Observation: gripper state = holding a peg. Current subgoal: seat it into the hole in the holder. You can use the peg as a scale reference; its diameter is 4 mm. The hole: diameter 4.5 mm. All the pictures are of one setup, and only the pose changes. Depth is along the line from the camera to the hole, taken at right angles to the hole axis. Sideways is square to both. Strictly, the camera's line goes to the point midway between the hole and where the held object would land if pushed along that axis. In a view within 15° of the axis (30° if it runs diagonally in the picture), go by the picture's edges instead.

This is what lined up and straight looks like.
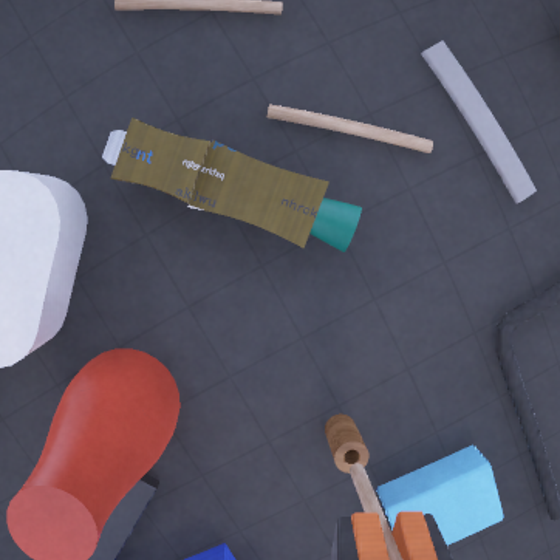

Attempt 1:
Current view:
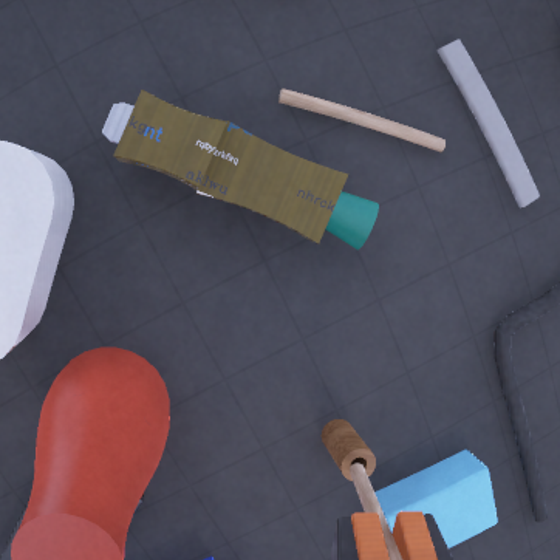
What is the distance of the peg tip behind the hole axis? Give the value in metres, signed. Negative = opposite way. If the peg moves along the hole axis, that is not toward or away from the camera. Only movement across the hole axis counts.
+0.0006
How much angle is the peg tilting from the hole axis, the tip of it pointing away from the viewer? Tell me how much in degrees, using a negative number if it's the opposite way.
+5
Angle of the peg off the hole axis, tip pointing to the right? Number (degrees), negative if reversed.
+6
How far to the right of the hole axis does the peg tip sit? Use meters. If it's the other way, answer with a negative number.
-0.0012
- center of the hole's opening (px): [358, 465]
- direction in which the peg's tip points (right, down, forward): [-0.01, -0.31, 0.95]

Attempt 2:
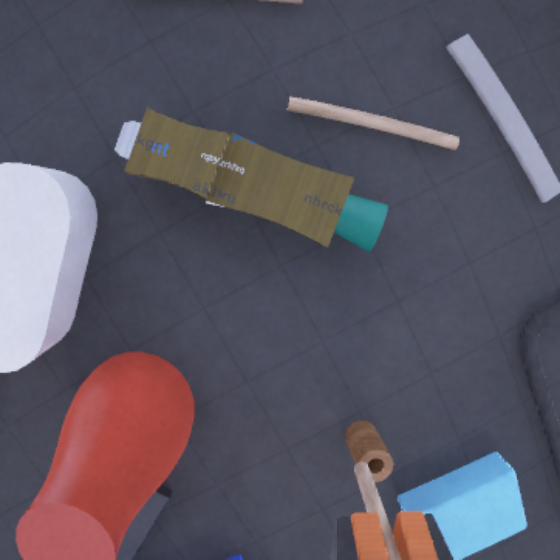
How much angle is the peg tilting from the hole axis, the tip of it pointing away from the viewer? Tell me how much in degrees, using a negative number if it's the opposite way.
0
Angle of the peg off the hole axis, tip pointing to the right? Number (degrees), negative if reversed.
+2
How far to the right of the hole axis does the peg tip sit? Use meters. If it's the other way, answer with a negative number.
-0.0038
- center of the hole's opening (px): [375, 466]
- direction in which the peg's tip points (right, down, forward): [0.02, -0.32, 0.95]

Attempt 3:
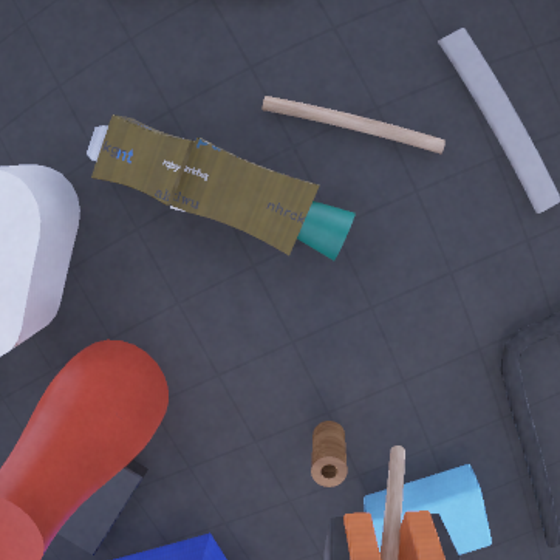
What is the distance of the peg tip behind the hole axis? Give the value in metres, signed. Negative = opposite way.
-0.0051
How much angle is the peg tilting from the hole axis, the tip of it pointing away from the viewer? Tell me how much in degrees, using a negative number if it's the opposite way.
-4
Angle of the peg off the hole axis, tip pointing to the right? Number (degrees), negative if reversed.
+9
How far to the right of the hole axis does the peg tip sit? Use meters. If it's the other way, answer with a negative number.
+0.0192
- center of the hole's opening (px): [329, 472]
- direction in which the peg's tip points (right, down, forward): [0.25, -0.48, 0.84]

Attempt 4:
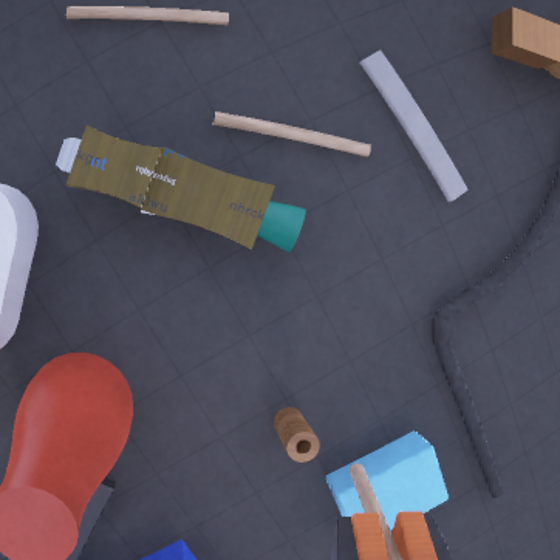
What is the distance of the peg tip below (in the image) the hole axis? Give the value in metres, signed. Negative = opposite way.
-0.0008
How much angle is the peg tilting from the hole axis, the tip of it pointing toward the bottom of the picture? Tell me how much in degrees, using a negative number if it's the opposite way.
0
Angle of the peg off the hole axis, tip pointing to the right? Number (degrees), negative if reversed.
+8
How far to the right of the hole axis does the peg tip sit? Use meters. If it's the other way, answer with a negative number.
+0.0102
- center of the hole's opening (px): [303, 447]
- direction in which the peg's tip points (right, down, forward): [-0.01, -0.31, 0.95]

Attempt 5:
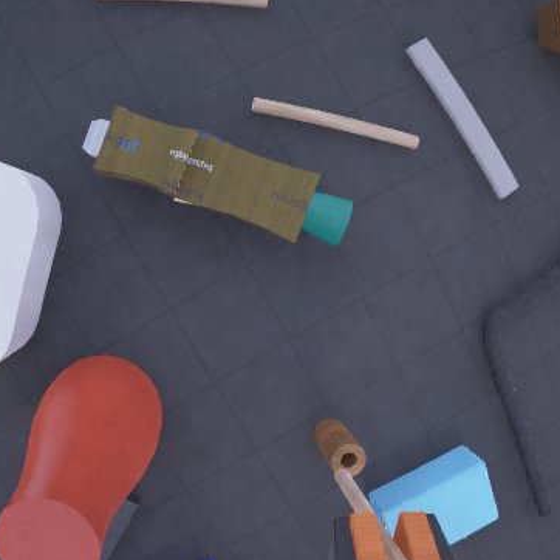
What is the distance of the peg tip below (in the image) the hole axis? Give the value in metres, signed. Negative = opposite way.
+0.0034
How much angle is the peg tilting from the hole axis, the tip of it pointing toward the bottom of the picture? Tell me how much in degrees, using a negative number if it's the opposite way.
0
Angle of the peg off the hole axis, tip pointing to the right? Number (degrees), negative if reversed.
0
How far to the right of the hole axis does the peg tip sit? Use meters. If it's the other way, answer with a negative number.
-0.0023
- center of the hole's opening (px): [348, 460]
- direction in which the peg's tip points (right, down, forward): [-0.12, -0.26, 0.96]

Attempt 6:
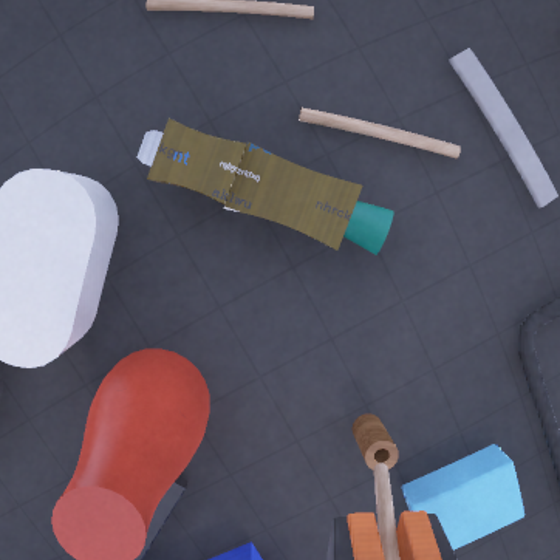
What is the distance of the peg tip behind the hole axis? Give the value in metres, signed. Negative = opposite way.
-0.0017
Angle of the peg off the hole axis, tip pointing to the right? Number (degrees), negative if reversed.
+9
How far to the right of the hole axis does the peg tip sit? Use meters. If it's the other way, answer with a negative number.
-0.0020
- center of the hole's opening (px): [381, 456]
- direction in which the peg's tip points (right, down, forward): [0.16, -0.31, 0.94]

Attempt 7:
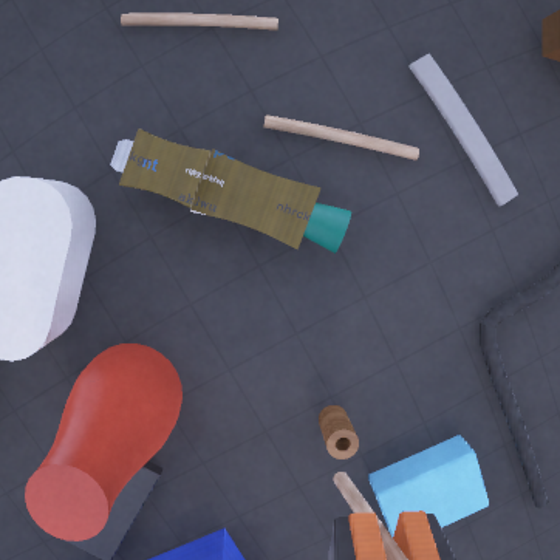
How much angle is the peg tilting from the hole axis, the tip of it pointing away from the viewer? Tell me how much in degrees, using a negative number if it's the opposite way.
+2
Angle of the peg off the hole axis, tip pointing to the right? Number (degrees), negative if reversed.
-8
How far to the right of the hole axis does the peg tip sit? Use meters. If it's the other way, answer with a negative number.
-0.0039
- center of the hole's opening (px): [343, 444]
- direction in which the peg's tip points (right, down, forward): [-0.12, -0.24, 0.96]
